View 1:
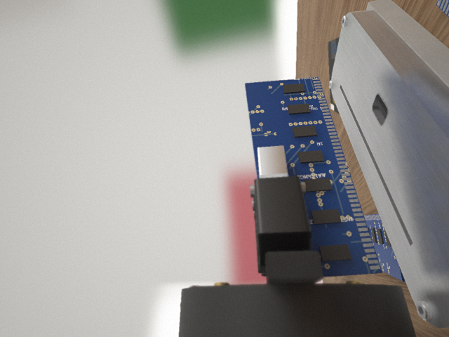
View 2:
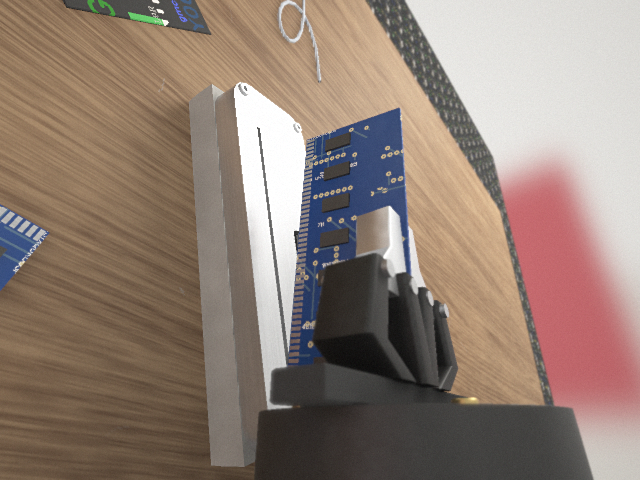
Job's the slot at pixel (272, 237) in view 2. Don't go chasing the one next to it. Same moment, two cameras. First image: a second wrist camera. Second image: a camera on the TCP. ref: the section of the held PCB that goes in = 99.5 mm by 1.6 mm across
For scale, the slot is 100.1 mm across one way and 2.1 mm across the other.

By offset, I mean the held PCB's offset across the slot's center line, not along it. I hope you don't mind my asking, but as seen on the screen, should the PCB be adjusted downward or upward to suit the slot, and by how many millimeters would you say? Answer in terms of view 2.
Upward, 6.6 mm

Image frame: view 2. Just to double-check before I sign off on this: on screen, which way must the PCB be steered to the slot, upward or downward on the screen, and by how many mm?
Upward, 6.6 mm

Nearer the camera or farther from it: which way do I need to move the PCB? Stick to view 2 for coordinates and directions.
Farther from it.

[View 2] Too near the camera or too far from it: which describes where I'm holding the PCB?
Too near the camera.

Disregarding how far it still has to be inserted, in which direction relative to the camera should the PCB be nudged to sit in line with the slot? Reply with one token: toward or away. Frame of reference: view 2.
away

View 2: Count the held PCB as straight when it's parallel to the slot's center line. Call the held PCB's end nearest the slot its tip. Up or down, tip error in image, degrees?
Up 7°

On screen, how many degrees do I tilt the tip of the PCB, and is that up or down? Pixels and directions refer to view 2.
7°, down

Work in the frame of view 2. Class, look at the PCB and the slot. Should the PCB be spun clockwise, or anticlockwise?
anticlockwise
